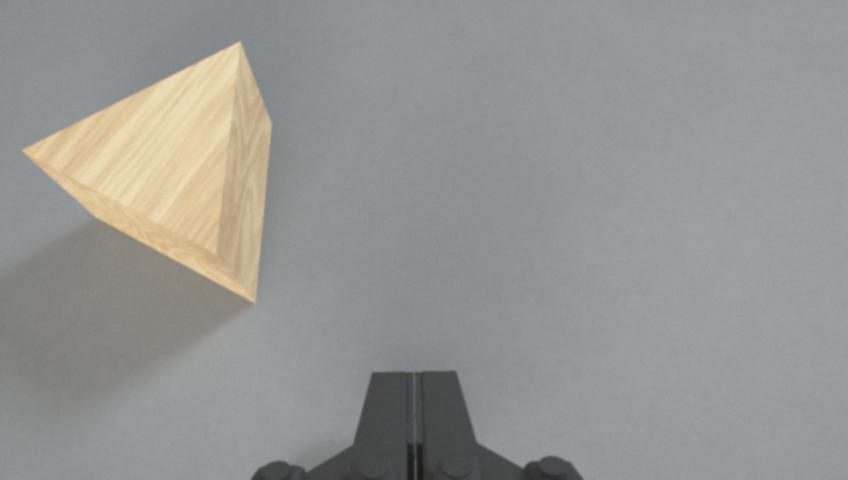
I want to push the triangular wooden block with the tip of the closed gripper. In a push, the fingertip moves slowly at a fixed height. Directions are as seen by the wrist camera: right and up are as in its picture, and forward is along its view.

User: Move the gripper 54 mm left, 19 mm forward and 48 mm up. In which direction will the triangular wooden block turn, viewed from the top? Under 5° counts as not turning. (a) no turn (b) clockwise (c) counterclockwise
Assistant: b

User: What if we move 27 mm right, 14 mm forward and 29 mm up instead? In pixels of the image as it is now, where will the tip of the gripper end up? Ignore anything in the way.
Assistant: (532, 274)

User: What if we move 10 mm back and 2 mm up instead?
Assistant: (414, 419)

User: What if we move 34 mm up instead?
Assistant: (414, 256)

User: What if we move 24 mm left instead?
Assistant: (302, 416)
